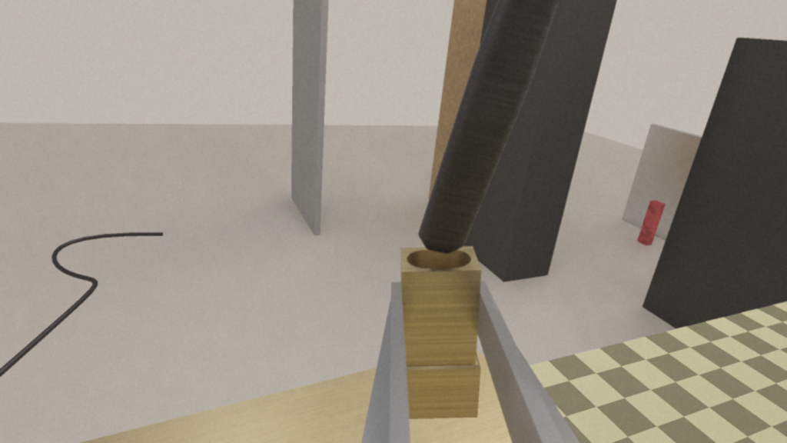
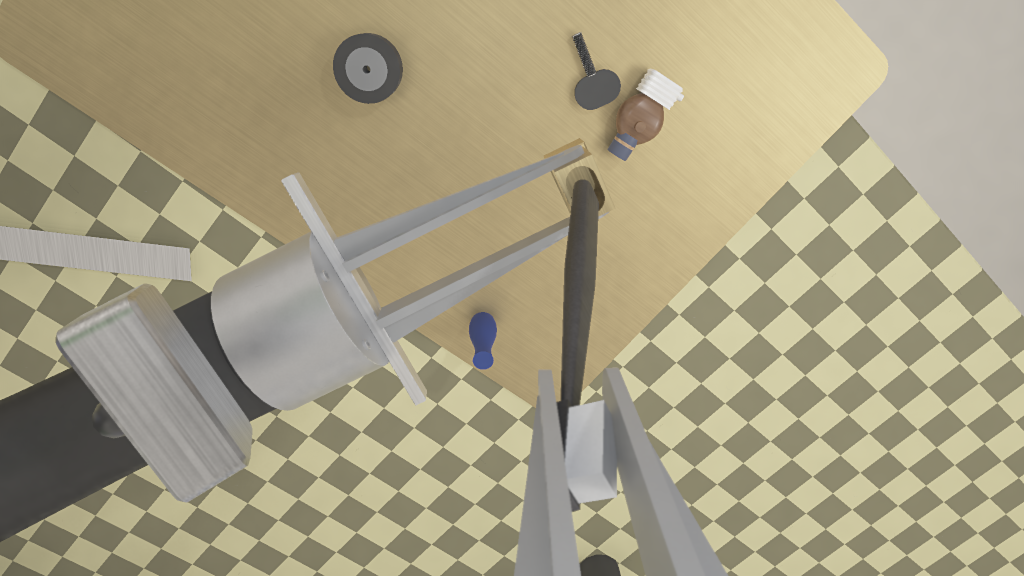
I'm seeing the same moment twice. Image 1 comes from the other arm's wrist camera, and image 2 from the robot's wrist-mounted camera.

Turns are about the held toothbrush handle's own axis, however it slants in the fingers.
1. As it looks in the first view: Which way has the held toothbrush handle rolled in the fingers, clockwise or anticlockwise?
Anticlockwise
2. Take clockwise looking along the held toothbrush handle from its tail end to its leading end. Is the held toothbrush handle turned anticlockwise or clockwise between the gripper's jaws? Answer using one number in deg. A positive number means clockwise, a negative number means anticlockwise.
-24
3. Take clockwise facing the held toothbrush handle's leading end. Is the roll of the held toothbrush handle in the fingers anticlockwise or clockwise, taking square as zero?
Clockwise
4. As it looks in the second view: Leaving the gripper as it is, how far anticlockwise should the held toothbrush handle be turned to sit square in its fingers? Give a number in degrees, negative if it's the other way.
-24
